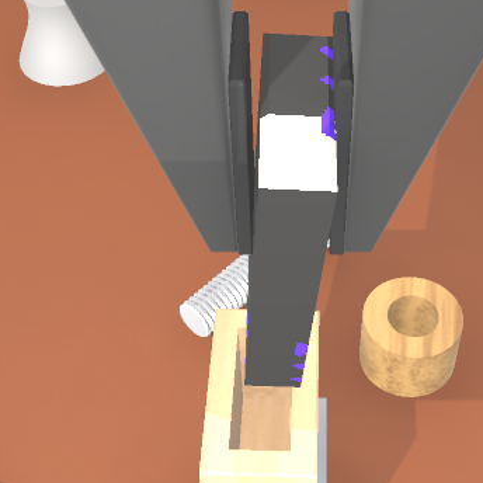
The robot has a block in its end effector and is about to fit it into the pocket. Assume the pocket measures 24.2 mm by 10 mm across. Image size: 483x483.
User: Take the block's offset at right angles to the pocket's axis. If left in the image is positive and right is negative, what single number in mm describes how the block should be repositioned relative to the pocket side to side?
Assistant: +2.0 mm

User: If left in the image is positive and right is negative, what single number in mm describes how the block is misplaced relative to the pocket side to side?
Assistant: -2.0 mm

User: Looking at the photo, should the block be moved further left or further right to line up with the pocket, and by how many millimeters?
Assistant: Further left, 2.0 mm

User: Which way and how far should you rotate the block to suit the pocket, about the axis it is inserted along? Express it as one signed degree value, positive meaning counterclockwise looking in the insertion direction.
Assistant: -2°

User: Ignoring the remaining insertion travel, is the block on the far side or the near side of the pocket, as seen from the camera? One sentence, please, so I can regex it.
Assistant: It is on the far side.

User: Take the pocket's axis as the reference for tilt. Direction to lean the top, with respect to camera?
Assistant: Away from the camera.

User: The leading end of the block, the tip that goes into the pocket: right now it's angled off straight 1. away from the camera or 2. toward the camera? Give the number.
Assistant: 1

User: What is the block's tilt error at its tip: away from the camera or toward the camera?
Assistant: The tip is off by 9° away from the camera.

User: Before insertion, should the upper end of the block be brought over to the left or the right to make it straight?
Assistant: left
